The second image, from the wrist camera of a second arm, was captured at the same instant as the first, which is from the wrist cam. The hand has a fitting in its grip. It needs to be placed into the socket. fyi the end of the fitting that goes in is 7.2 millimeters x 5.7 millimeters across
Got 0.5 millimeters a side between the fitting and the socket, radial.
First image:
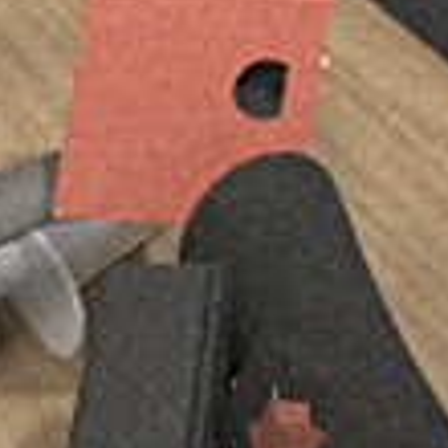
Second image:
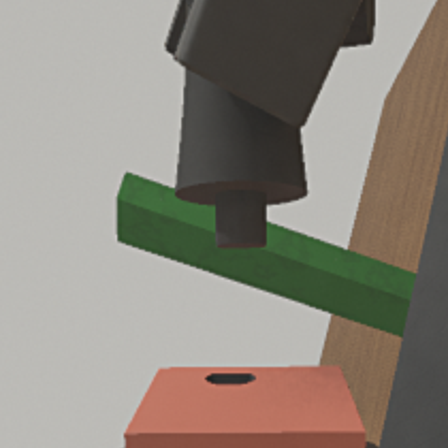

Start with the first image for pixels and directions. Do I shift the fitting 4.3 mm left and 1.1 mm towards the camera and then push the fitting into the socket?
Not yet. That move goes the wrong way. Tilt the fitting's tail end 12° left and 4° towards the camera, pivoting on its tip. Turn it 16° counterclockwise, as seen from its tail end. Shift the fitting 4.3 mm right and 1.1 mm towards the camera. Then guide it straight in.
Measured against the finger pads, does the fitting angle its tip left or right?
Left
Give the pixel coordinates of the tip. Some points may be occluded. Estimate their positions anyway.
(243, 199)
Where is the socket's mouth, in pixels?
(265, 89)
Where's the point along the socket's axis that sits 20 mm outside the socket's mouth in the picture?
(281, 178)
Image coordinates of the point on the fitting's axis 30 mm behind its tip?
(344, 409)
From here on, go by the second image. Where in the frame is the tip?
(241, 246)
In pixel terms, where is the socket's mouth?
(230, 377)
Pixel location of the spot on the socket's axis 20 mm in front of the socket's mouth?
(226, 246)
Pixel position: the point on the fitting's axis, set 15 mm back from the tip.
(240, 131)
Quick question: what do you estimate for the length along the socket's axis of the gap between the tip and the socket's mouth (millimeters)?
20.4 mm
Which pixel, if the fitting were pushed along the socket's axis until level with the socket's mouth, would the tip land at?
(244, 384)
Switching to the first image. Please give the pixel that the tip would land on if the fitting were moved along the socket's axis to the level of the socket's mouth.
(232, 105)
